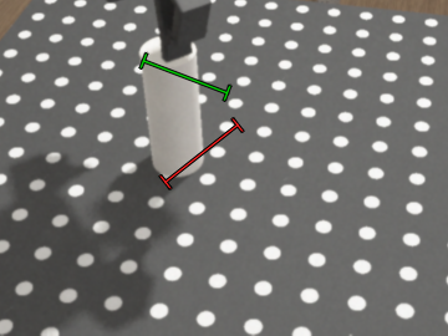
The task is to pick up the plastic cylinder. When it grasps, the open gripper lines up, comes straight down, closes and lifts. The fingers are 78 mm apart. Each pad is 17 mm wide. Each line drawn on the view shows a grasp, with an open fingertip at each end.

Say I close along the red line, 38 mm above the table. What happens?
The fingers miss it, and close on air.
